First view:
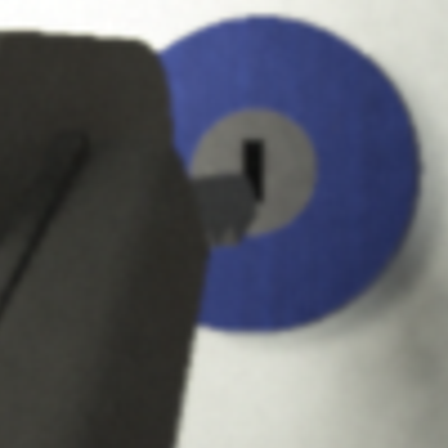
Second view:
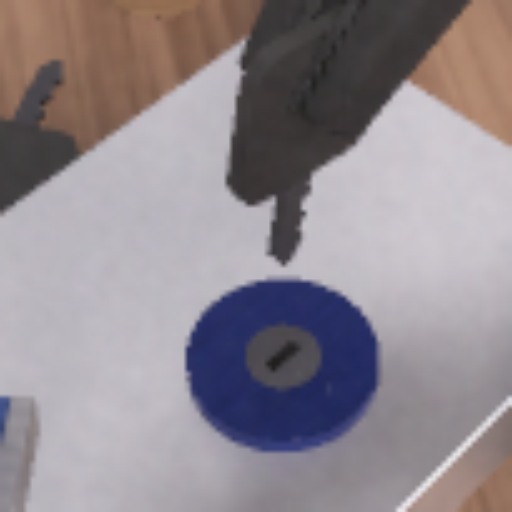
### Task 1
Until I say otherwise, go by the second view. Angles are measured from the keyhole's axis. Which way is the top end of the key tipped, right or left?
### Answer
It's tipped right.
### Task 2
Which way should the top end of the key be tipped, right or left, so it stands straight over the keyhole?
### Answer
It should be tipped left.
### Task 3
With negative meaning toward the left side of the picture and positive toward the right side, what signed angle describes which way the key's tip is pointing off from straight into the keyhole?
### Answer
-7.1°
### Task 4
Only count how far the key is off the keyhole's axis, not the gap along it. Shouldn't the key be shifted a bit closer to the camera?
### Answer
Yes
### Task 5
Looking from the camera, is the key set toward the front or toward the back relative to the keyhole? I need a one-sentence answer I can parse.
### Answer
It is set toward the back.
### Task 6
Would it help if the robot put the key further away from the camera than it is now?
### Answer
No
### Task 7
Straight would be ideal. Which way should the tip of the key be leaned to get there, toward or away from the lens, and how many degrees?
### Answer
Away from the lens, 4.9°
